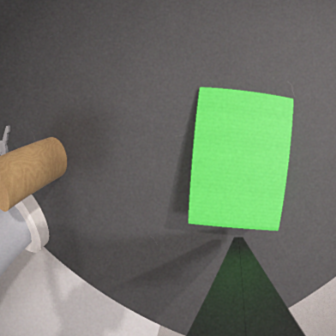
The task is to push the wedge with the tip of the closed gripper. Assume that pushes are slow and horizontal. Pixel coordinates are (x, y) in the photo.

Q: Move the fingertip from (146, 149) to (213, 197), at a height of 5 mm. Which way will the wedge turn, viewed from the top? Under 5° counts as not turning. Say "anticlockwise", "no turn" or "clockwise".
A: anticlockwise
